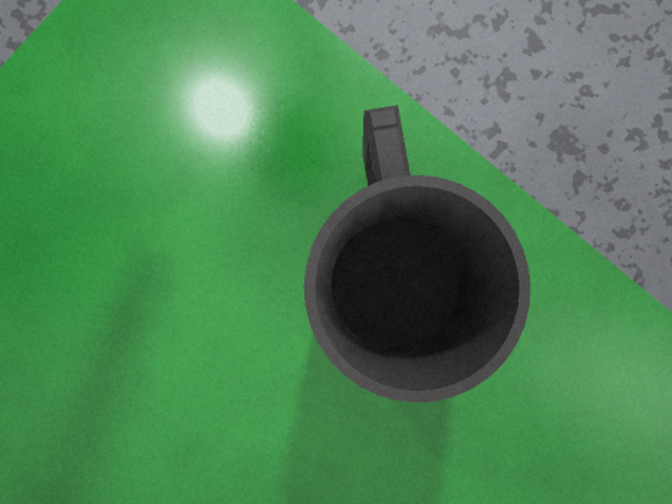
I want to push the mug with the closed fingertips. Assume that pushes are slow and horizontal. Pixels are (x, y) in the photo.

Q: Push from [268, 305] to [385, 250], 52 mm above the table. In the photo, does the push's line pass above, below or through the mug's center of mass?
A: Above it

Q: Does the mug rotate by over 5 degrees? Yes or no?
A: Yes
